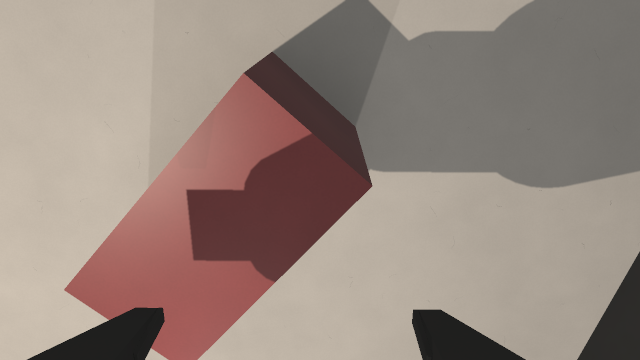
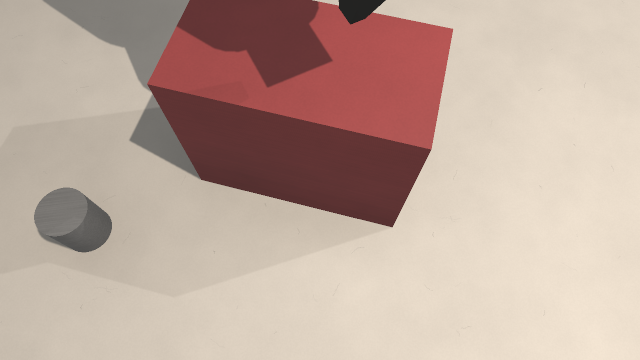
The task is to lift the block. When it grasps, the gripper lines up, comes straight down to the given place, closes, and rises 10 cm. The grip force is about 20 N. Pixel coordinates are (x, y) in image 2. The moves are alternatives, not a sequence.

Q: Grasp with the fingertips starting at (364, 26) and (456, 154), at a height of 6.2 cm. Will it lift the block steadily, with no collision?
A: No

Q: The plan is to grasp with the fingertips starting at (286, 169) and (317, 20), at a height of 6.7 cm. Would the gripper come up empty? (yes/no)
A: no

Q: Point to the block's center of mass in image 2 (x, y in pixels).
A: (307, 116)

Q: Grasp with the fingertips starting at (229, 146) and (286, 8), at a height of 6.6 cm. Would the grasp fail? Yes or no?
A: No

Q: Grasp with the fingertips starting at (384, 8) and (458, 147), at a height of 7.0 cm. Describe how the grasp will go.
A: It slips out as the fingers close.

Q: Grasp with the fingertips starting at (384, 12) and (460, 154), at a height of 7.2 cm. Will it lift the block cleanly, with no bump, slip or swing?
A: No.

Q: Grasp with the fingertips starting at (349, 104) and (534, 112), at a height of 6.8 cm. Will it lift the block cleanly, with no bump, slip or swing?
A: No.
